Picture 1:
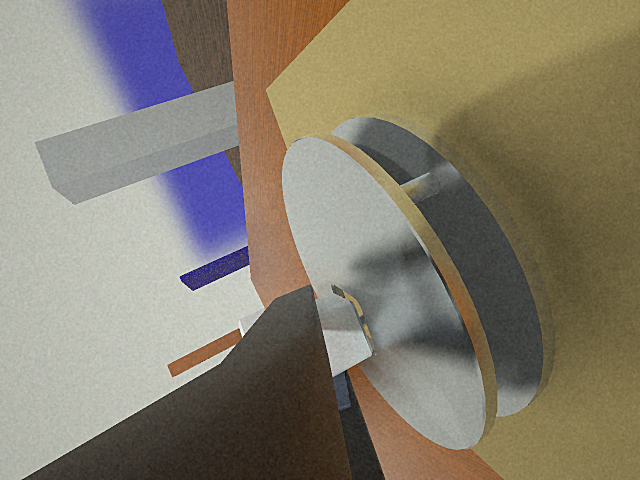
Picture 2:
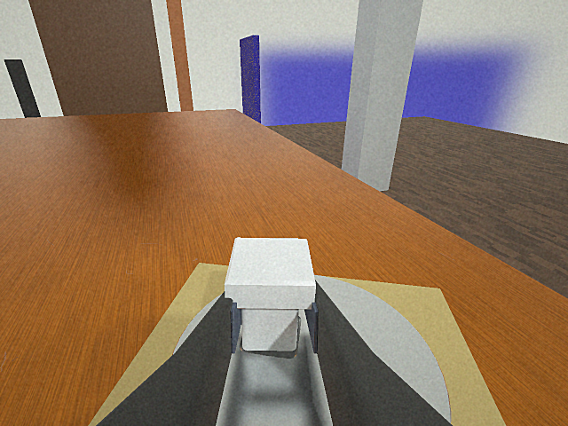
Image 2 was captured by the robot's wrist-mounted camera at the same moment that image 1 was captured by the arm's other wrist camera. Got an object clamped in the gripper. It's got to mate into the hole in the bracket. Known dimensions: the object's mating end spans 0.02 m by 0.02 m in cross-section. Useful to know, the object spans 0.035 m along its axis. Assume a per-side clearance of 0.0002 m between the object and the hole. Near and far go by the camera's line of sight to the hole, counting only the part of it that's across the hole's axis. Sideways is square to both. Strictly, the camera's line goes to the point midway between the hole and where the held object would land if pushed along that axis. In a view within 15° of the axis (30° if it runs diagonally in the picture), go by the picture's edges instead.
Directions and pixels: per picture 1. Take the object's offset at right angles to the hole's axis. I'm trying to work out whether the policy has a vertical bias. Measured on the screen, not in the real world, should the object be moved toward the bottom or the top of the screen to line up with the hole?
Top

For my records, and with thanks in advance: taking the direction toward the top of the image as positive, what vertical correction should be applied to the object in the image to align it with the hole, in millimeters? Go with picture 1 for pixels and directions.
+1 mm
